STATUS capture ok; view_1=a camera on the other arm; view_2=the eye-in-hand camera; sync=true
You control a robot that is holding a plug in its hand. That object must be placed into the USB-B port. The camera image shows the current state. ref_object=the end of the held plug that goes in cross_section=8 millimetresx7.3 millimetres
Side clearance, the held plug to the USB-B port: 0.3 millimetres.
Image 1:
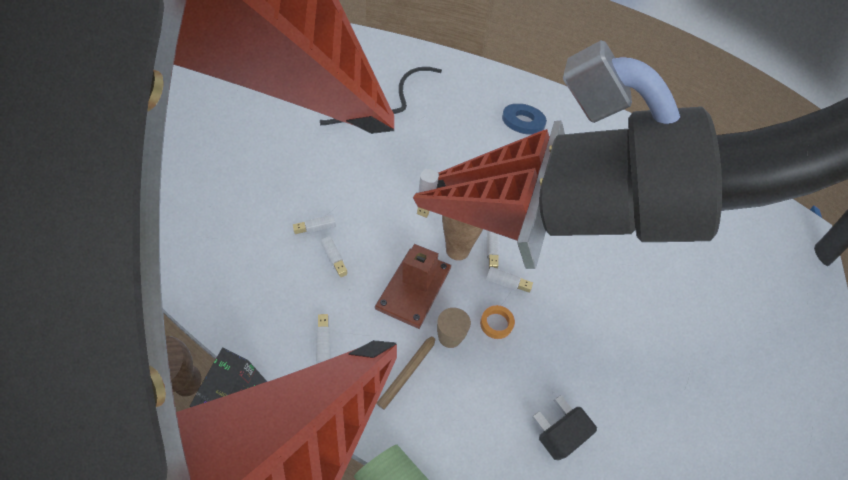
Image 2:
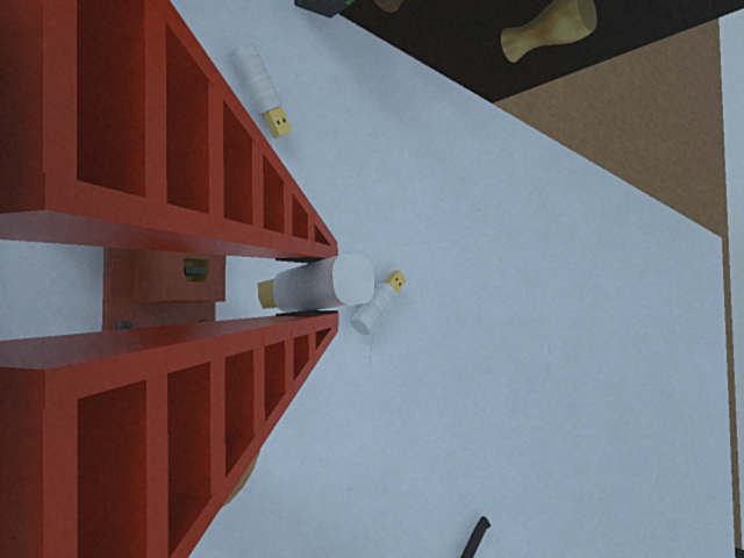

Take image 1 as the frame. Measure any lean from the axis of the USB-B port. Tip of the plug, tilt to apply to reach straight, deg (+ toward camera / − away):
4.5°

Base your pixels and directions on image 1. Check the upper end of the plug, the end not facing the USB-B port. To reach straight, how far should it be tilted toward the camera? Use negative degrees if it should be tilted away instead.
-4.5°

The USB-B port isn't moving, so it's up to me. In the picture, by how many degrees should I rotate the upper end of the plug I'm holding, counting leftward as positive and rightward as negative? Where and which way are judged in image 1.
2.8°

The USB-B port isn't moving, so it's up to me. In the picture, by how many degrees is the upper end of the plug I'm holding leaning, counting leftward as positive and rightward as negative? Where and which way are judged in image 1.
-2.8°

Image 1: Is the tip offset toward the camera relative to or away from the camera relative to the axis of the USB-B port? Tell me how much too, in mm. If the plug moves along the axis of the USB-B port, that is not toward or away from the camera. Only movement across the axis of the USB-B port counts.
11.0 mm away
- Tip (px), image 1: (423, 212)
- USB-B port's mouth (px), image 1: (420, 257)
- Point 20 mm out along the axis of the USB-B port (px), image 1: (422, 242)
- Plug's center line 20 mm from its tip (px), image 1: (426, 195)
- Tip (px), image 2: (271, 295)
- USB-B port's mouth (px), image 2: (196, 270)
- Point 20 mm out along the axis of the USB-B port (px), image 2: (222, 265)
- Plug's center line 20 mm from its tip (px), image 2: (307, 288)
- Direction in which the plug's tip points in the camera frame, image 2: [-0.61, 0.12, 0.78]
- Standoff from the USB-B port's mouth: 40.8 mm
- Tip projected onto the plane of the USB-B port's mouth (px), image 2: (209, 299)
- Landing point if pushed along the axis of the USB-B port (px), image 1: (420, 246)

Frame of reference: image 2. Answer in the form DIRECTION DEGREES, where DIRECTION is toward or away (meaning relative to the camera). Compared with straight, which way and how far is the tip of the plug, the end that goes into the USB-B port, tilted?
away 3.7

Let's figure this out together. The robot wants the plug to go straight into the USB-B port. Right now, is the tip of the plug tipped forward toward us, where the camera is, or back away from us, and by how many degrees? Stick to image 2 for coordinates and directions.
Back away from us, 3.7 degrees.

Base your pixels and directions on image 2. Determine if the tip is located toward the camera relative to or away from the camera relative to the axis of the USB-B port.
Away

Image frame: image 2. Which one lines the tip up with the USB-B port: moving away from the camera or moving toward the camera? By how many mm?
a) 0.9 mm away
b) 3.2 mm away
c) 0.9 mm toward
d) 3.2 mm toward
d
